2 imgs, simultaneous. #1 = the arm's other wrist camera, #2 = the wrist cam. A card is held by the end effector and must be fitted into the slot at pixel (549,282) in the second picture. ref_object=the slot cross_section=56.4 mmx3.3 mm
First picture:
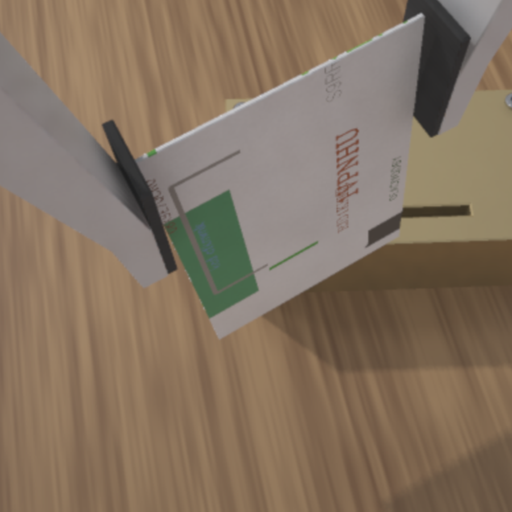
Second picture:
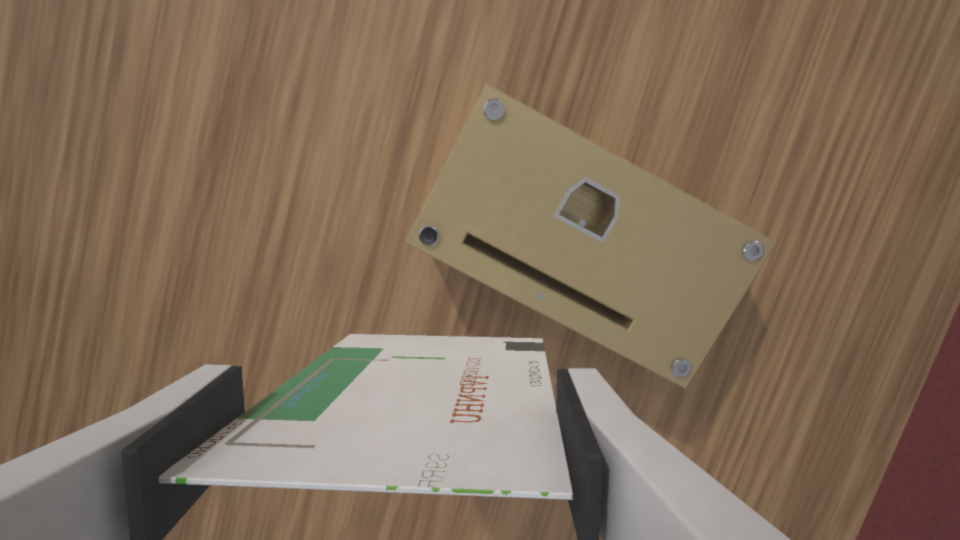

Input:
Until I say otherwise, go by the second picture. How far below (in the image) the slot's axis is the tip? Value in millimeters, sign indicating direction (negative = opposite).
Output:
13
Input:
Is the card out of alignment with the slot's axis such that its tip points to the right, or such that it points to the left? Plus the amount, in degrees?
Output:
right, 3 deg
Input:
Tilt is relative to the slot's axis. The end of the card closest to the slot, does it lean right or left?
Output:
It leans right.
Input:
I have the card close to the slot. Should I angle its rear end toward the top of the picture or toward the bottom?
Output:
Bottom
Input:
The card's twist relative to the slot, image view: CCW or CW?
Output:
CCW
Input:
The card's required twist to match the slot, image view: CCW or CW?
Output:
CW
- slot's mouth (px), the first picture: (374, 212)
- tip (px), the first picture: (310, 285)
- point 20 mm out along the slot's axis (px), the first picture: (382, 180)
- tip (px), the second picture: (445, 337)
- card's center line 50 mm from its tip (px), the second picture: (412, 396)
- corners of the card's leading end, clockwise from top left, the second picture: (355, 333), (537, 338), (537, 341), (355, 337)
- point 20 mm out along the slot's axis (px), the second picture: (557, 297)
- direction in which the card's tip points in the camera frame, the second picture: [0.06, -0.09, 0.99]
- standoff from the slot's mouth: 13 mm
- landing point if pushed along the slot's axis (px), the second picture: (448, 325)
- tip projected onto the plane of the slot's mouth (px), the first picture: (309, 301)
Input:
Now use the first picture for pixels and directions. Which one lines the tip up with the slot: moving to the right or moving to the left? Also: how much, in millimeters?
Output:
right, 13 mm
